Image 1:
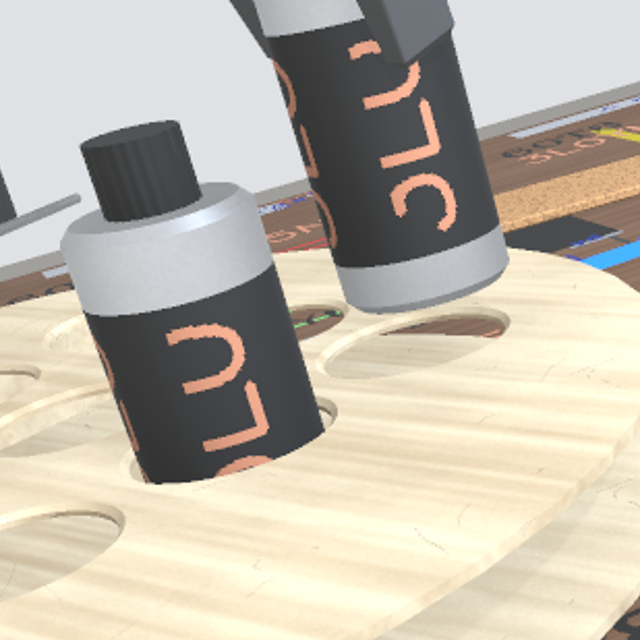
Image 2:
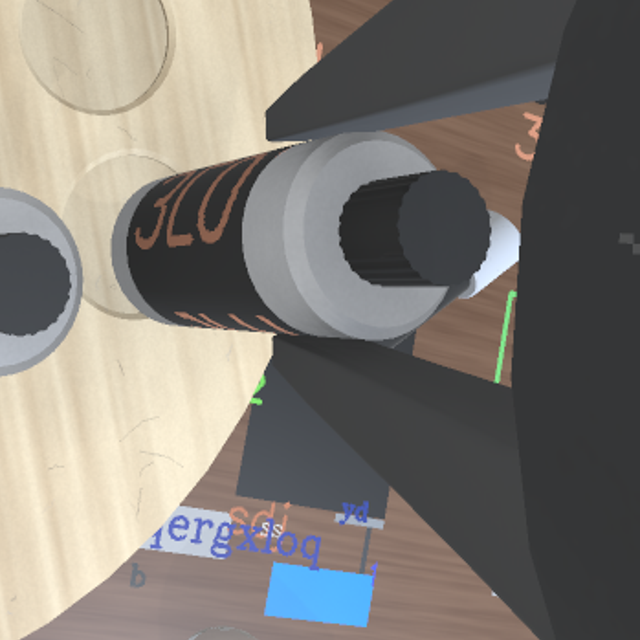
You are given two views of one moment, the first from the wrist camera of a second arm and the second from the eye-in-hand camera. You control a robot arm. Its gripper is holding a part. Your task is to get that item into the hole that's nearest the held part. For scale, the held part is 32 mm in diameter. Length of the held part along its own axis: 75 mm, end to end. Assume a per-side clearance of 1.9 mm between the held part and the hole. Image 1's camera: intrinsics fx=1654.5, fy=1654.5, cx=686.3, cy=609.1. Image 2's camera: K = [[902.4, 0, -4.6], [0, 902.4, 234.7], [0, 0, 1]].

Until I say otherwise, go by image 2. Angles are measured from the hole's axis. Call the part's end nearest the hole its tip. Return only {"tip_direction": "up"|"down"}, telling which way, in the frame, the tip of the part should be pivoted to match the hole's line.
{"tip_direction": "up"}
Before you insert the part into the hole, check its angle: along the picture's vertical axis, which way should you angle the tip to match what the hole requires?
Up
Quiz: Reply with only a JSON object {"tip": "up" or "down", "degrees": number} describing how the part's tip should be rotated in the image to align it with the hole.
{"tip": "up", "degrees": 2}
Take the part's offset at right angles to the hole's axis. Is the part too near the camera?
No
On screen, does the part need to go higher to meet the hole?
Yes
